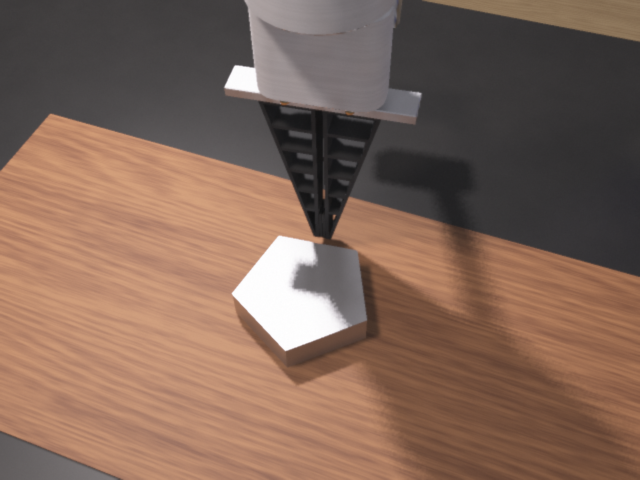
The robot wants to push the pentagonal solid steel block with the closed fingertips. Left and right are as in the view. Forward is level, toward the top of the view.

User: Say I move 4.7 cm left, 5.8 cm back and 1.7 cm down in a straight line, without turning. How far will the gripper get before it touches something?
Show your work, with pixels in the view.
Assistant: Path of the gripper's tip: (324, 230) to (247, 323)
Height above the table: 1.1 cm to -0.6 cm
After 1.3 cm, a finger hits the pentagonal solid steel block at (302, 240).
Answer: About 1.3 cm
